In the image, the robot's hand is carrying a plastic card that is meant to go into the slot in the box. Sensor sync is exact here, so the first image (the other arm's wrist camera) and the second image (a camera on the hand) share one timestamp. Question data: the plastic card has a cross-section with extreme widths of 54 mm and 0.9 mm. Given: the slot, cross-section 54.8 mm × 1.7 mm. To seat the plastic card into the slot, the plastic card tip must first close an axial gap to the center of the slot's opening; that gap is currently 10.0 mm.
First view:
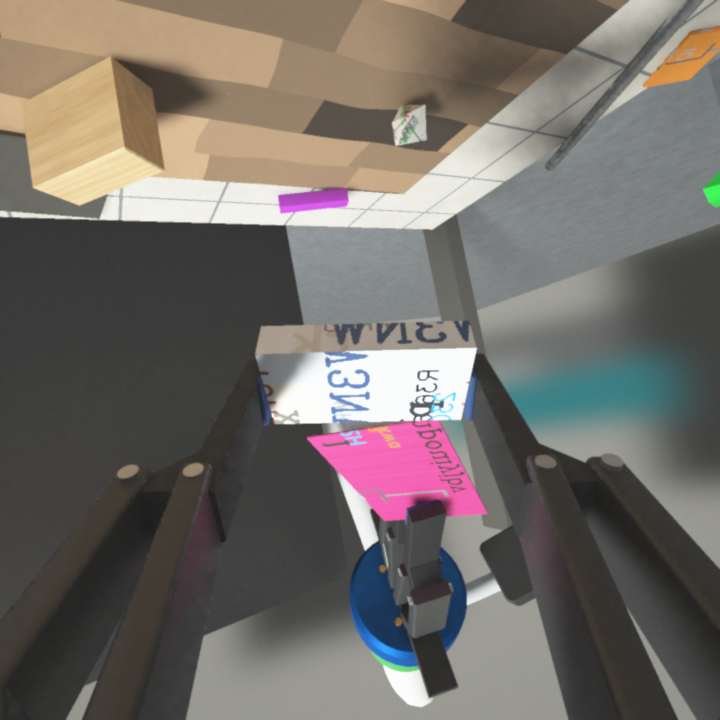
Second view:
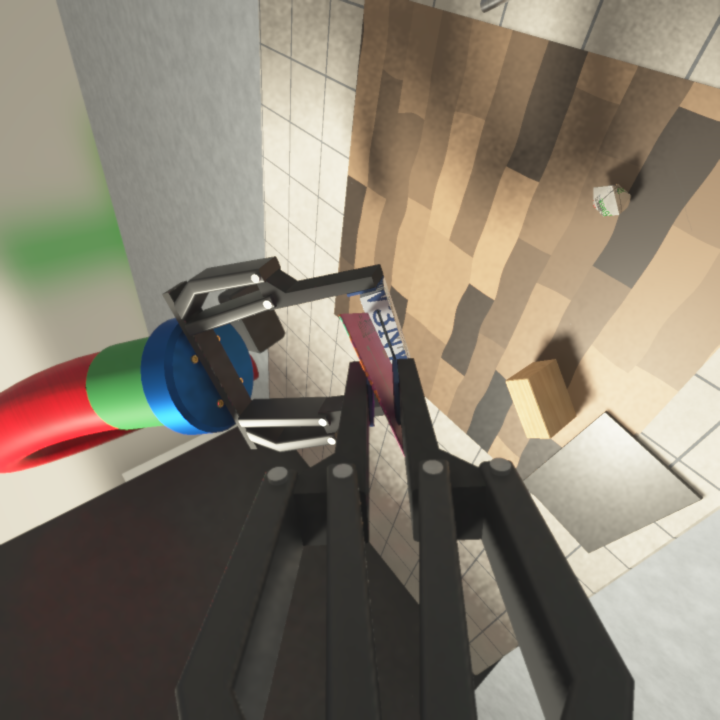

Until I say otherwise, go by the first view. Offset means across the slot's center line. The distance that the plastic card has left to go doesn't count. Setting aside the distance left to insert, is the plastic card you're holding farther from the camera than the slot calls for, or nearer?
Nearer

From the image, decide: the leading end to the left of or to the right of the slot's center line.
Right

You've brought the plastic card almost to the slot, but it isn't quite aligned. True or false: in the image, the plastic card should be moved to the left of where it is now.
True

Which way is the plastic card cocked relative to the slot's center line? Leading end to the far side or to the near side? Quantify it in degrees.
1° to the near side

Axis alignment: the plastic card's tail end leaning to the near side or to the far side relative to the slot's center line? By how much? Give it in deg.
1° to the far side

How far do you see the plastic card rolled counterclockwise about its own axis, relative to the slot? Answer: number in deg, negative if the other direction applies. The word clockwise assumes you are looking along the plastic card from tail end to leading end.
+7

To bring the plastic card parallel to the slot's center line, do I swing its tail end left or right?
Left

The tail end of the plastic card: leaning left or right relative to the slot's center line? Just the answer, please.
Right

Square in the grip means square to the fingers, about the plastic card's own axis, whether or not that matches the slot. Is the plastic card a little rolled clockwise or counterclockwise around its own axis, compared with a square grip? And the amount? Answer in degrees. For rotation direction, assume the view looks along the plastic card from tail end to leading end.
22° counterclockwise
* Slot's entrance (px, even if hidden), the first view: [360, 407]
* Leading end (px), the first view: [368, 428]
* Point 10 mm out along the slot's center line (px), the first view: [361, 424]
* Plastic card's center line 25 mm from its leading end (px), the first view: [391, 459]
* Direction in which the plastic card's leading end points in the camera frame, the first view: [-0.40, -0.63, -0.67]
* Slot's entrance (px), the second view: [394, 356]
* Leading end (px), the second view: [390, 362]
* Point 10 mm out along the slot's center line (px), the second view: [395, 365]
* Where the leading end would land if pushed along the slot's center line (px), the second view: [388, 353]
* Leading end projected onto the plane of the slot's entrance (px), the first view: [367, 411]

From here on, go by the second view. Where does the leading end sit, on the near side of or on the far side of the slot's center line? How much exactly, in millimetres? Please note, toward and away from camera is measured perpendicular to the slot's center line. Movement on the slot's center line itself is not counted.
2.3 mm to the near side
